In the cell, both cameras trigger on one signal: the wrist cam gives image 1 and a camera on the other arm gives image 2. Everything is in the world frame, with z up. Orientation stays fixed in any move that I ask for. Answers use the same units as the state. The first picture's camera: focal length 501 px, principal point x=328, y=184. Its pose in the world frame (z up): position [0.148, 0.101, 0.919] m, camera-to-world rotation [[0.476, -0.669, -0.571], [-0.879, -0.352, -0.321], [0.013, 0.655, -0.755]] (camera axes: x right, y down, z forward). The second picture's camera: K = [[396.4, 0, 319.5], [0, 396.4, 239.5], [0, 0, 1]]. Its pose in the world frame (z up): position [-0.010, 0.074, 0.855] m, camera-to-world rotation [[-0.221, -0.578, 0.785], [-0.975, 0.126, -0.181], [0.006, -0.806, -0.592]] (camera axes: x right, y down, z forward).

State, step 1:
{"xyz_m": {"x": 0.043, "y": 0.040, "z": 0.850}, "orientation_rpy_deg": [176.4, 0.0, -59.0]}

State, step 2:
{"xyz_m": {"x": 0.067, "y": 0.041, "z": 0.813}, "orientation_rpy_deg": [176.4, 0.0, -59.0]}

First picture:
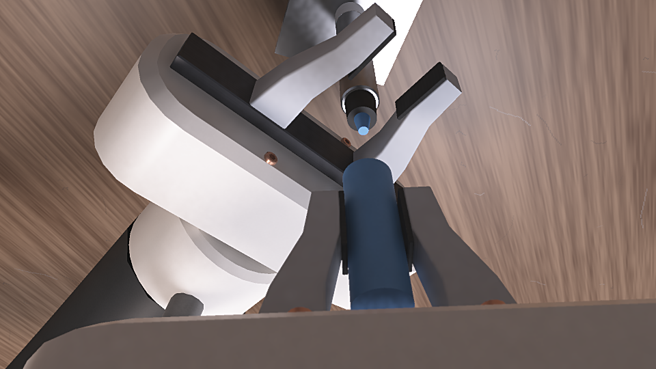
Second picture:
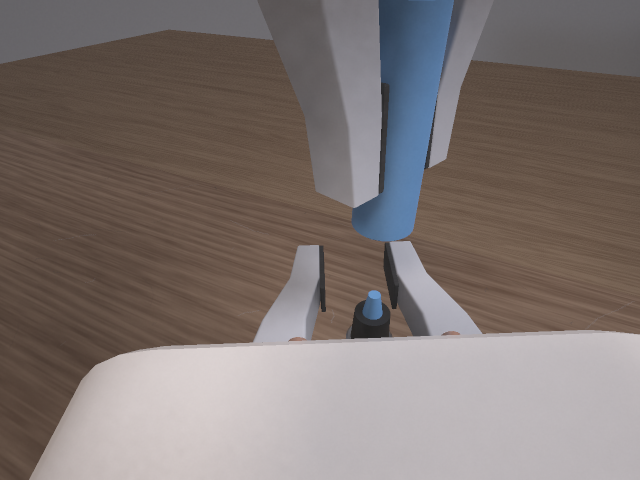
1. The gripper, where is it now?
{"x": 0.067, "y": 0.041, "z": 0.813}
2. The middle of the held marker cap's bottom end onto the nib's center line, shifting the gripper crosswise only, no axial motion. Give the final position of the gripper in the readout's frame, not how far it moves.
{"x": 0.067, "y": 0.041, "z": 0.813}
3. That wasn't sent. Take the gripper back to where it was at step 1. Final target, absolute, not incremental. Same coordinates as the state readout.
{"x": 0.043, "y": 0.040, "z": 0.850}
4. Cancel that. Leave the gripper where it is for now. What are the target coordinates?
{"x": 0.067, "y": 0.041, "z": 0.813}
